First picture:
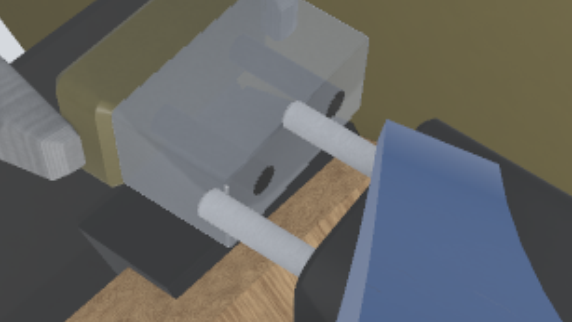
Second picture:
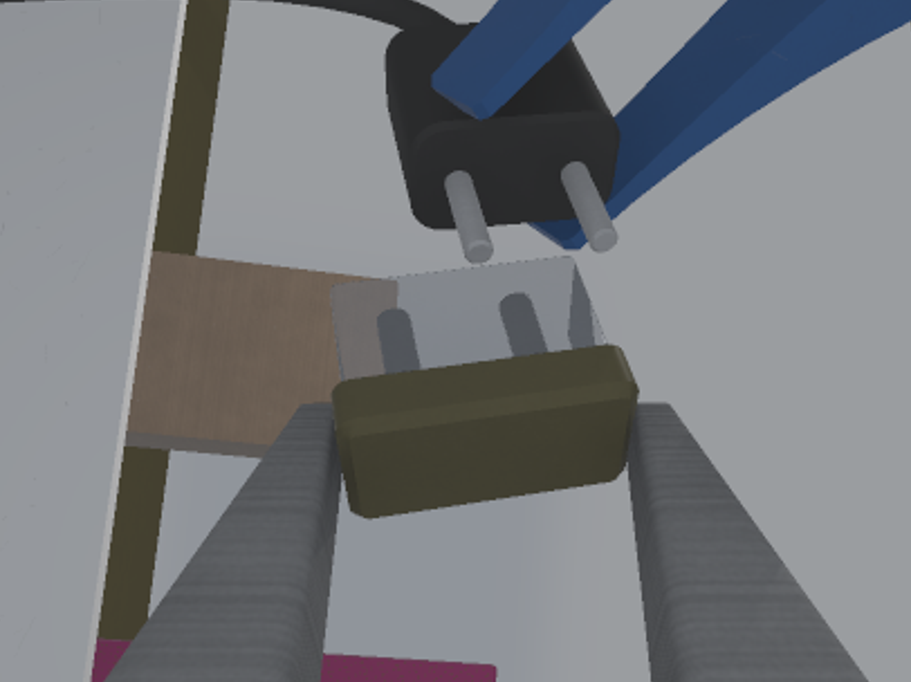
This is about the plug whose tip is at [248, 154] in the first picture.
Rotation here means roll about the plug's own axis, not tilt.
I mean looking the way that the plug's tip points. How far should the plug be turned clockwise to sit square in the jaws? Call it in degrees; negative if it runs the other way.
+31.9

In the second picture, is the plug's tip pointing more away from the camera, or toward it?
Toward

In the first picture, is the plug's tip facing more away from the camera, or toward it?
Away
